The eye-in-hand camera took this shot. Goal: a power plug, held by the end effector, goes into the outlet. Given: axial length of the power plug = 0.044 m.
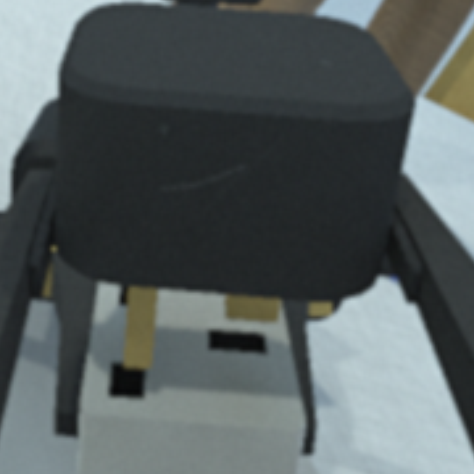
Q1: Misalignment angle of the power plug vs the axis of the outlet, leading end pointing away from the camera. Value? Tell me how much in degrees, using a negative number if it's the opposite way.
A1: 3

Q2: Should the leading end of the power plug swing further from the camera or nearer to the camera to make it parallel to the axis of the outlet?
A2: nearer

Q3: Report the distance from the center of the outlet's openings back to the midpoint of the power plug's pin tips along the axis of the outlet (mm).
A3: 6.3 mm

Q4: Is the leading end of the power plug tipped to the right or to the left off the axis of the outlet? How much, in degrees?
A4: left, 1°

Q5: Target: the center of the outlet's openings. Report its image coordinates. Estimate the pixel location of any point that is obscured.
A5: (190, 337)

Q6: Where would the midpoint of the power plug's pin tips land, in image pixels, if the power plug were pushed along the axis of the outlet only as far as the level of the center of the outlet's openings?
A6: (199, 344)

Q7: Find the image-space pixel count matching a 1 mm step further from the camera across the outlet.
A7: 3.9

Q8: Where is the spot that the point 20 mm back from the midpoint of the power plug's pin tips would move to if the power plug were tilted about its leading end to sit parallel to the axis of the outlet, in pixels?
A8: (212, 195)

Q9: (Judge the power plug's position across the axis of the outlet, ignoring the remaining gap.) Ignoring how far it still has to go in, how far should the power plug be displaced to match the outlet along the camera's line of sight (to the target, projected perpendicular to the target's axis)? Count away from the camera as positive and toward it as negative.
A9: +1.5 mm

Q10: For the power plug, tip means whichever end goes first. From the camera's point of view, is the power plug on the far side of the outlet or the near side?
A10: The near side

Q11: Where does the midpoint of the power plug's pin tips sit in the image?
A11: (202, 310)

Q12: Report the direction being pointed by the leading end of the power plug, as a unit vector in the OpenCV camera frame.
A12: [-0.06, 0.93, 0.37]

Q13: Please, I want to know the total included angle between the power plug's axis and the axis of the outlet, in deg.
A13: 4°
